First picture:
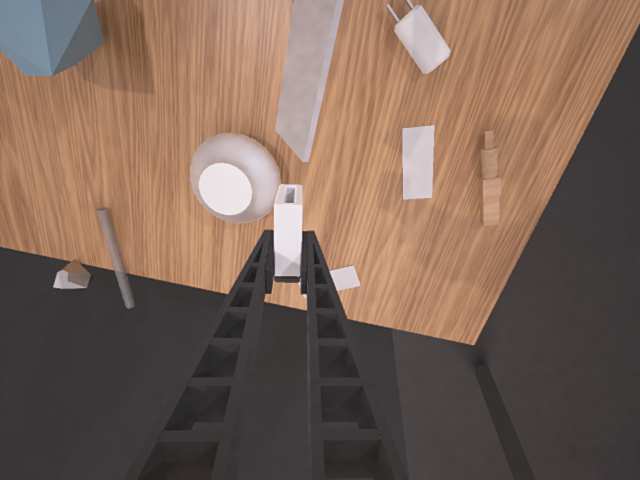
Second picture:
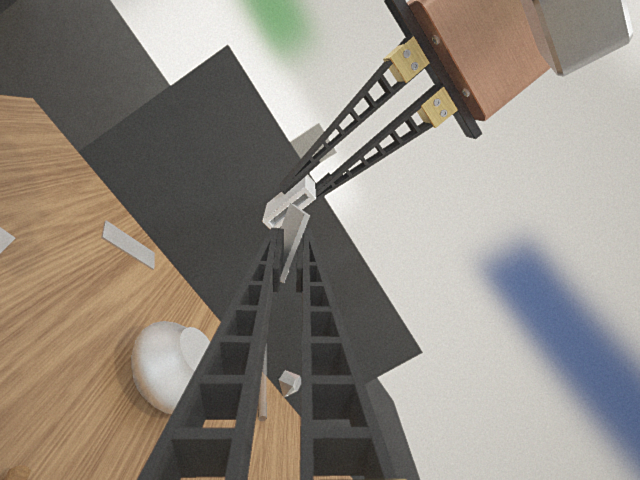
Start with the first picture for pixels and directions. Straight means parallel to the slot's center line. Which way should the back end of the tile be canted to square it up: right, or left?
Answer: It should be canted left.
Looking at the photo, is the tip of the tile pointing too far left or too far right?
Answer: It's pointing too far left.
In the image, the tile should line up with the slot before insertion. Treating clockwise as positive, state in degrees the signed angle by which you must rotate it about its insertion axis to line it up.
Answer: +27°
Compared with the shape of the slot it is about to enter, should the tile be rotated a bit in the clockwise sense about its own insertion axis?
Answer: Yes
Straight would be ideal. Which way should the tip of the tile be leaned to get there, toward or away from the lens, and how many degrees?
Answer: Toward the lens, 18°
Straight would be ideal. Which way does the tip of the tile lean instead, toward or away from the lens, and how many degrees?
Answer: Away from the lens, 18°
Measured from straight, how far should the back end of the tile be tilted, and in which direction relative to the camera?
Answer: 18°, away from the camera
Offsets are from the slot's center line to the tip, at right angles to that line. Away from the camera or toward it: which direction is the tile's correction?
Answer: Toward the camera.
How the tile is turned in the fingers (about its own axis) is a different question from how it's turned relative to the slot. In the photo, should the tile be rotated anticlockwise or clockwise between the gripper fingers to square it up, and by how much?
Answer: It should be rotated 19° anticlockwise between the fingers.
